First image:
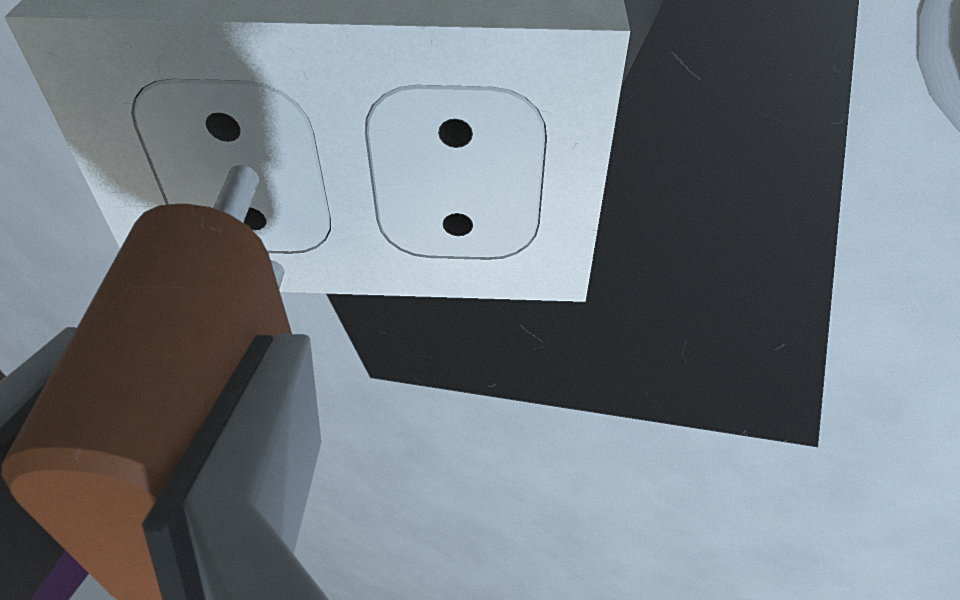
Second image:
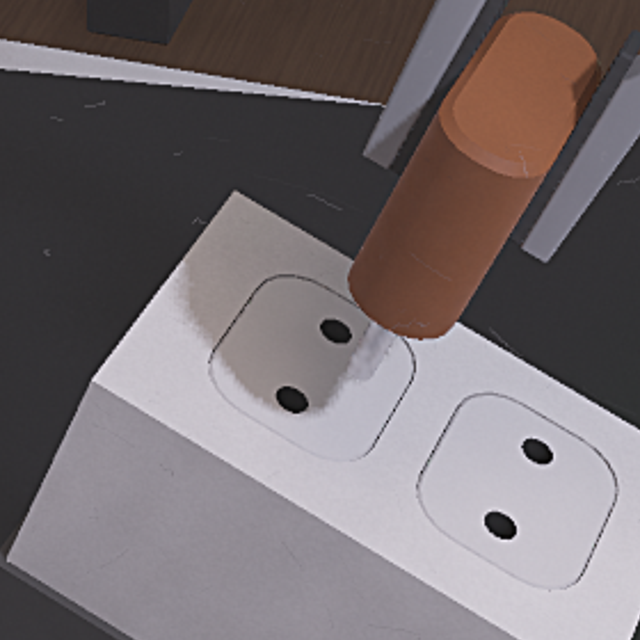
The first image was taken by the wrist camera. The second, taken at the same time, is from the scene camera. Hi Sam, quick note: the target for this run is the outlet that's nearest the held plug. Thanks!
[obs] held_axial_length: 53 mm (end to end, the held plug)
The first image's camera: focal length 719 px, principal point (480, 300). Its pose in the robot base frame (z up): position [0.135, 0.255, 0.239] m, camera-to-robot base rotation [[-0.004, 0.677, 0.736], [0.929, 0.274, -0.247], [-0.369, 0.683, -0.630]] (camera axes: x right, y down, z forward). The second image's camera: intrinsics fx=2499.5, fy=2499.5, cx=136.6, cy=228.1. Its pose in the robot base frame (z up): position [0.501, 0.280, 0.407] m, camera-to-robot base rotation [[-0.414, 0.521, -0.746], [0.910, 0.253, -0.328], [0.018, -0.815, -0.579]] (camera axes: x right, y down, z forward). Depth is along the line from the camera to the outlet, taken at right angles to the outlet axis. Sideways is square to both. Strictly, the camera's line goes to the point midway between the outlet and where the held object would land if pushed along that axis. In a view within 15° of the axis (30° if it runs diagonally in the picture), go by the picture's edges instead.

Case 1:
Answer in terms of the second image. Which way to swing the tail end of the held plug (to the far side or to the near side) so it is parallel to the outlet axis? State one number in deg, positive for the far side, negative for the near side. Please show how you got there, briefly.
If it were straight, the held plug would be seen about 49° from end-on
It's seen about 49° from end-on
Its tail end leans 49 - 49 = 0°
=> 0
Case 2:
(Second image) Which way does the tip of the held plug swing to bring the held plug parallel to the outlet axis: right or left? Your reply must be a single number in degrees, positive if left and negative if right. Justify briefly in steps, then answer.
Tip at (380, 336)
50 mm back along its center line: (517, 101)
If it were straight, that would be at (517, 101)
The difference has a component of 0.0 px right
At about 7.21 px/mm, that's 0.0 / 7.21 = 0.0 mm
Its tail end leans asin(0.0 / 50) = 0° that way
=> 0
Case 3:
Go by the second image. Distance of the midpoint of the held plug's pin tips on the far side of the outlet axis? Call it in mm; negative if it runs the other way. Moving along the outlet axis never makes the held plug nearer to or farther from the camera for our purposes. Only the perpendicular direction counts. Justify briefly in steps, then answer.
The second image: tip at (380, 336), outlet at (314, 365)
The first image: tip at (259, 224), outlet at (237, 175)
Let g be the gap along the axis, d the offset away from the second image's camera, and s the offset to the right in the second image
s ≈ 6.6 mm
In the second image it looks 8.7 mm out along the axis: 0.74 g + 0.67 d - 0.01 s = 8.7
In the first image it looks 5.5 mm out along the axis: 0.67 g - 0.63 d - 0.39 s = 5.5
Solving: g = 11.9 mm, d = -0.1 mm
=> -0.1
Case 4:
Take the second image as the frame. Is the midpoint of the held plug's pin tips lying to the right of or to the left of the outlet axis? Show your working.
Tip at (380, 336), outlet at (314, 365)
Gap along the axis ≈ 11.9 mm
Pushed straight in, it lands at (350, 386)
Its miss has a component of 42.5 px right
Scale that way ≈ 6.45 px/mm
Offset = 42.5 / 6.45 = 6.6 mm
=> Right
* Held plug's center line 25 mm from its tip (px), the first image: (212, 349)
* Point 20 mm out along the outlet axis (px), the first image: (201, 258)
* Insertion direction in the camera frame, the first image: [0.04, -0.74, 0.68]
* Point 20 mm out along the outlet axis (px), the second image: (362, 278)
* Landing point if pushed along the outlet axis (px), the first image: (276, 176)
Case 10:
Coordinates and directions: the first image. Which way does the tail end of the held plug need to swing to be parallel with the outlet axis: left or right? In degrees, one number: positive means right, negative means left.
0
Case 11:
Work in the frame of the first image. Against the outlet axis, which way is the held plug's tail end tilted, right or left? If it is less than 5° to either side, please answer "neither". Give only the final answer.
neither
